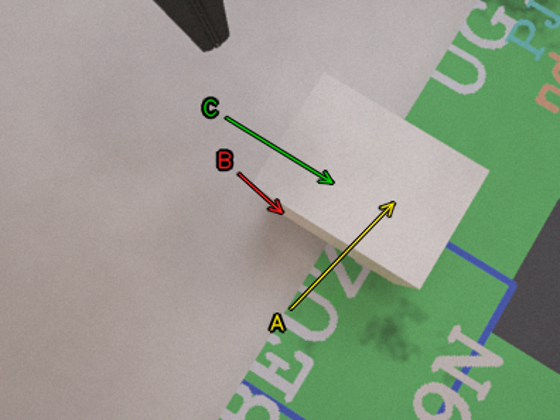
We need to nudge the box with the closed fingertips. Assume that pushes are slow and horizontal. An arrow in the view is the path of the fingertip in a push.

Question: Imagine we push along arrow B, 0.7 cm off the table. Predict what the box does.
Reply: It slides, and turns counterclockwise by about 10° (seen from above).
